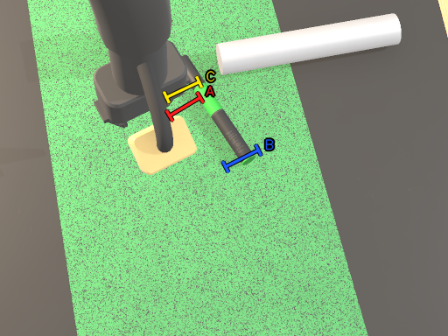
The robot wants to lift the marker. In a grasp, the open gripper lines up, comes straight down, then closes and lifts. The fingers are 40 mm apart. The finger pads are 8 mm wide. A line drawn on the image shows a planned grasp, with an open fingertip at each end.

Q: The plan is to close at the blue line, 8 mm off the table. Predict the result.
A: It's held firmly, and lifts cleanly.
